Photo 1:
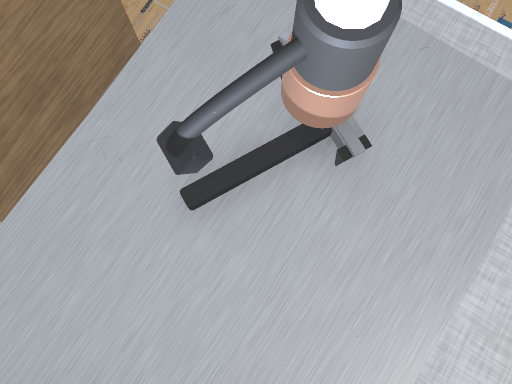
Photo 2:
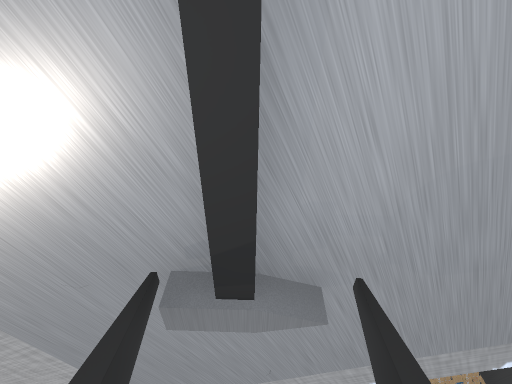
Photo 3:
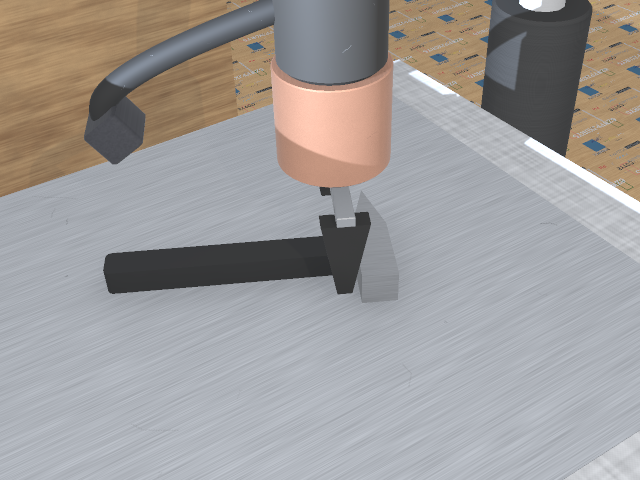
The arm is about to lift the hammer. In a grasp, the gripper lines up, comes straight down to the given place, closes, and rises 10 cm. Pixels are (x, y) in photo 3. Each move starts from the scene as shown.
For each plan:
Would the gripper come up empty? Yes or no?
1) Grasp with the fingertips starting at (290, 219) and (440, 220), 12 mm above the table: No
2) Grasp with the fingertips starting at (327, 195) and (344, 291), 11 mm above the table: No
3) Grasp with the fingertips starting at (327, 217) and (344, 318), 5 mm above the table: No
